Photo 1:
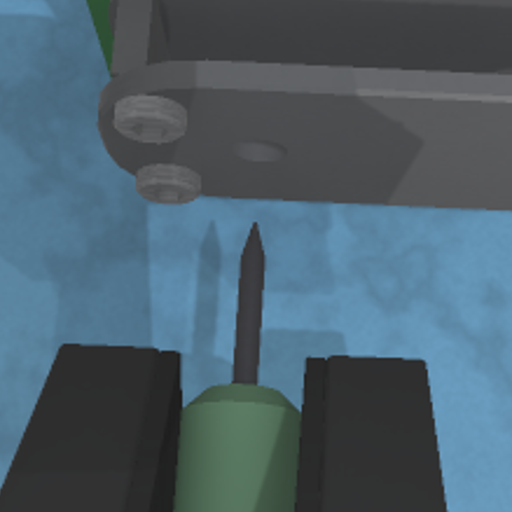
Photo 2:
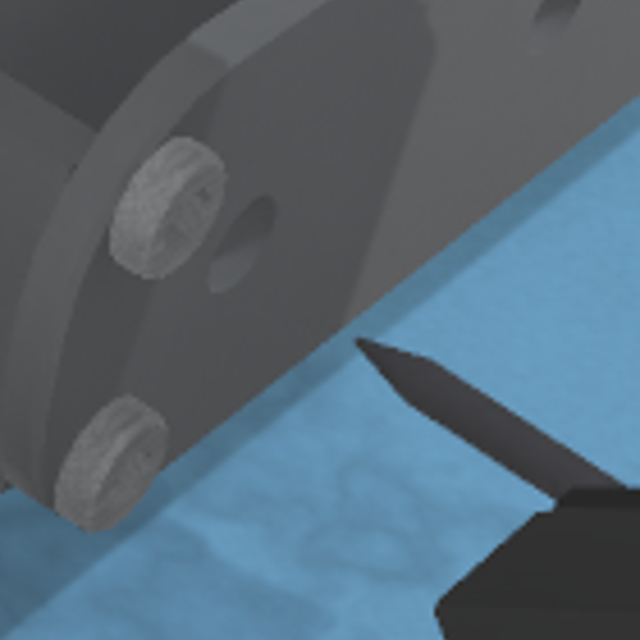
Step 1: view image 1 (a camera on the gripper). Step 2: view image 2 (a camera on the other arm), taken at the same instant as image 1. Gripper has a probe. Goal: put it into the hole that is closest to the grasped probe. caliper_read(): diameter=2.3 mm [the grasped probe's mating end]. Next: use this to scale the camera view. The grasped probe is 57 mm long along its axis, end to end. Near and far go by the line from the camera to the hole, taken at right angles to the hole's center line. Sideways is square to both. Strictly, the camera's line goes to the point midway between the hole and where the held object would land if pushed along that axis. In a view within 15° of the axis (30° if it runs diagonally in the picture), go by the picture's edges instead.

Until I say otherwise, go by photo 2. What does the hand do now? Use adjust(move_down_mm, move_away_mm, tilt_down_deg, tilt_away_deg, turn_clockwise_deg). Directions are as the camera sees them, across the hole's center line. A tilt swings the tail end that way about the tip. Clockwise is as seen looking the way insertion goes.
adjust(-0.9, -0.7, 0, 0, 0)

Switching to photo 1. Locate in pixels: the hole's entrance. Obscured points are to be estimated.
(260, 150)

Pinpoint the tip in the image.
(255, 222)

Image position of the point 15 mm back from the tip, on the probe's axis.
(245, 380)

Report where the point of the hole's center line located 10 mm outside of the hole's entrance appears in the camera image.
(253, 252)

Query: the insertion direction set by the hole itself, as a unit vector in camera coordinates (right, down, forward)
[0.04, -0.95, 0.32]

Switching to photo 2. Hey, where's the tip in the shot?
(355, 339)

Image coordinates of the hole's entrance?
(242, 244)

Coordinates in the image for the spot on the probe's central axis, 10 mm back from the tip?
(541, 461)

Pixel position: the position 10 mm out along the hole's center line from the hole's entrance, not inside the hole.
(422, 359)

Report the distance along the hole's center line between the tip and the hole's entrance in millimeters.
6.7 mm

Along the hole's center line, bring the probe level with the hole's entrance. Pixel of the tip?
(237, 263)

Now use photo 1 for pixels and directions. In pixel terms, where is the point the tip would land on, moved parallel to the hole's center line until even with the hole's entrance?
(259, 155)
